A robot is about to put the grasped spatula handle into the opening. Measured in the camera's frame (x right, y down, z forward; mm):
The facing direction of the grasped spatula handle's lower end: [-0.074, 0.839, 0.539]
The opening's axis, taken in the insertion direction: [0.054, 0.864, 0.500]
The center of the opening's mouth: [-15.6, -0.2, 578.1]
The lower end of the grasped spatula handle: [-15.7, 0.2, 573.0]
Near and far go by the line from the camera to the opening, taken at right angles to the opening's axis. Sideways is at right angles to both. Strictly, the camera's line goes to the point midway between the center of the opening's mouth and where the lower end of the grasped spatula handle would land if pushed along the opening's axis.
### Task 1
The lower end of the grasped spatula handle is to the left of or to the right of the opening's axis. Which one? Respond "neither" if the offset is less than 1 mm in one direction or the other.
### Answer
neither

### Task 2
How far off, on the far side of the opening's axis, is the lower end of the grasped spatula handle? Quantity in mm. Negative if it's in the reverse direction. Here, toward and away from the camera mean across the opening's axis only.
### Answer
-5

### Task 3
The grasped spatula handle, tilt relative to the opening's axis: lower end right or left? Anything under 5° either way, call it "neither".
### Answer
Left

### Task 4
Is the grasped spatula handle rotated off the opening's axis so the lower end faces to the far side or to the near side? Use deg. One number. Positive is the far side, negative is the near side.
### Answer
3
